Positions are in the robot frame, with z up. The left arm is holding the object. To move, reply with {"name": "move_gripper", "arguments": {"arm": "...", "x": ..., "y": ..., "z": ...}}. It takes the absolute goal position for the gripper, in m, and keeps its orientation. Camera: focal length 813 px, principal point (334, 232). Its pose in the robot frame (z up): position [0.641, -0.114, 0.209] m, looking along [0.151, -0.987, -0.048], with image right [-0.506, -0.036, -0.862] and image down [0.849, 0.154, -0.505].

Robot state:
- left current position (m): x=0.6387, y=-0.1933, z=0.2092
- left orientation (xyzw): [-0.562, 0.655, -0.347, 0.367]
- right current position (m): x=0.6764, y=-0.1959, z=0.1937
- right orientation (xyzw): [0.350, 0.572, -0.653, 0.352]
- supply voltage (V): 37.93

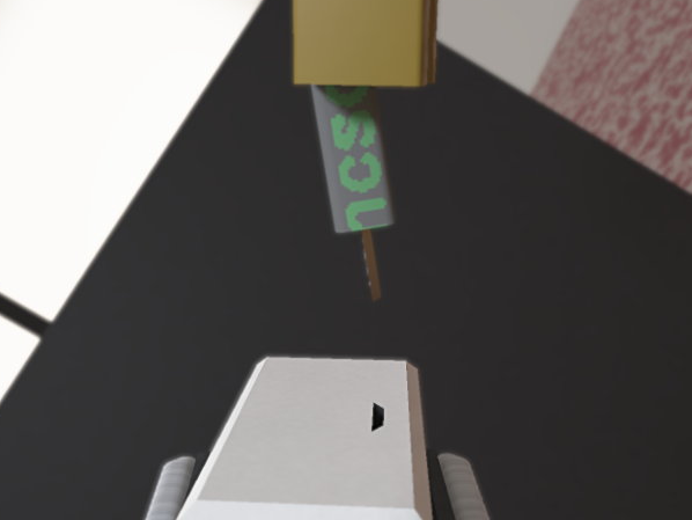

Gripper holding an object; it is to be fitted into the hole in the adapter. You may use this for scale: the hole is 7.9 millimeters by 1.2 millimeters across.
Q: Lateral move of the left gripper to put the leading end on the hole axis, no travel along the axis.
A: {"name": "move_gripper", "arguments": {"arm": "left", "x": 0.6385, "y": -0.1894, "z": 0.2089}}
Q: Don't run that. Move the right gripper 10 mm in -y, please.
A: {"name": "move_gripper", "arguments": {"arm": "right", "x": 0.6764, "y": -0.2059, "z": 0.1937}}
